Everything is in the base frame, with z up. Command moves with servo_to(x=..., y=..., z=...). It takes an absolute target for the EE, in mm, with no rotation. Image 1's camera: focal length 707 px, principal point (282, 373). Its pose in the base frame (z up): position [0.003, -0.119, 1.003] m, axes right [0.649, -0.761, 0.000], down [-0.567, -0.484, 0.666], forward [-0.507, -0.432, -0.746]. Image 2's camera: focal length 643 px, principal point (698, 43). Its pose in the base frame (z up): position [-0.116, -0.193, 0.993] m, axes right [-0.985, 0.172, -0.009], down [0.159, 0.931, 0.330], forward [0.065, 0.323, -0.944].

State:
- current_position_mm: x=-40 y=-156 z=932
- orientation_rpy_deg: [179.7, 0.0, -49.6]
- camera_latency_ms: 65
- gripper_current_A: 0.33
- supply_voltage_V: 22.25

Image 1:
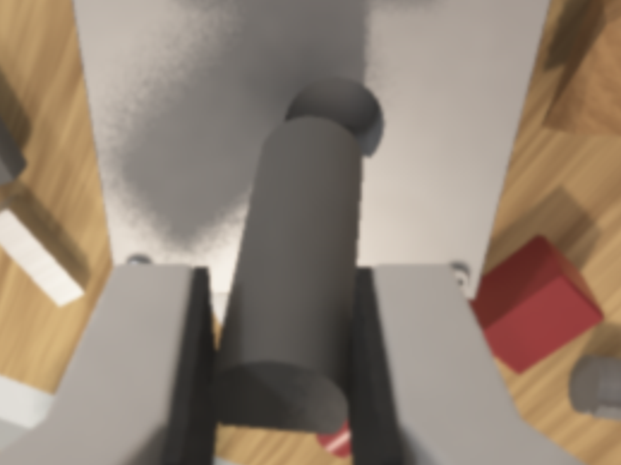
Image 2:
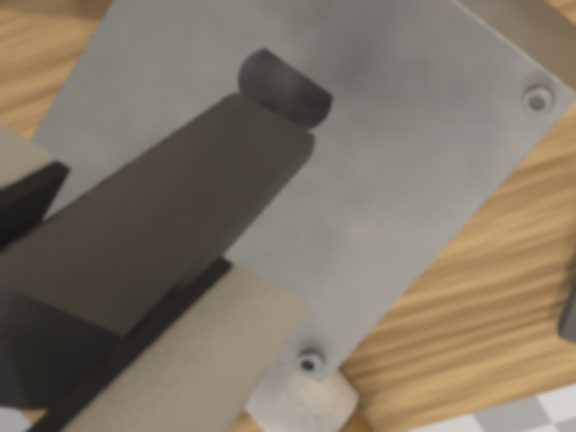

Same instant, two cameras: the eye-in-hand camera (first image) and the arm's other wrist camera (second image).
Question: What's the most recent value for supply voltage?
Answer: 22.25 V

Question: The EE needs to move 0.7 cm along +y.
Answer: servo_to(x=-40, y=-149, z=932)
